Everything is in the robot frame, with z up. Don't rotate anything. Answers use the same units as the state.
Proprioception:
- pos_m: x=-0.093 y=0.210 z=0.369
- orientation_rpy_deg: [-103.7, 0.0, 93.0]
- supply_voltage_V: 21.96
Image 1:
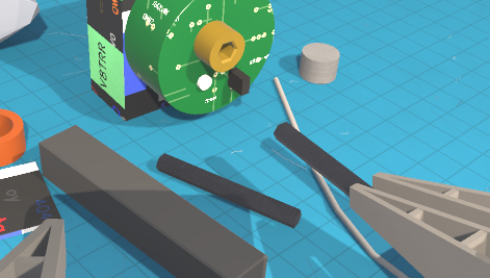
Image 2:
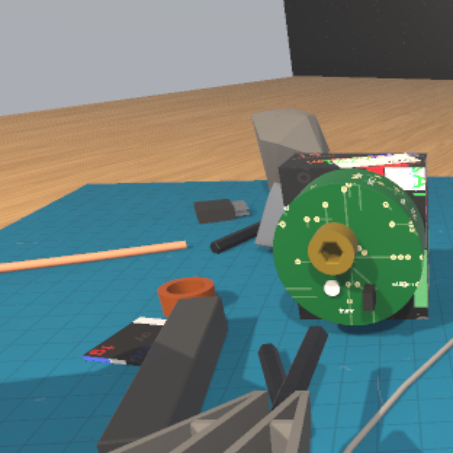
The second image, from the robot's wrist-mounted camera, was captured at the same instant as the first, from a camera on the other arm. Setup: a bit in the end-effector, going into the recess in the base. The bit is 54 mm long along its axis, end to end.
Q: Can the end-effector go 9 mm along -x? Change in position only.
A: x=-0.009 y=0.000 z=0.000
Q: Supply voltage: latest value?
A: 21.96 V
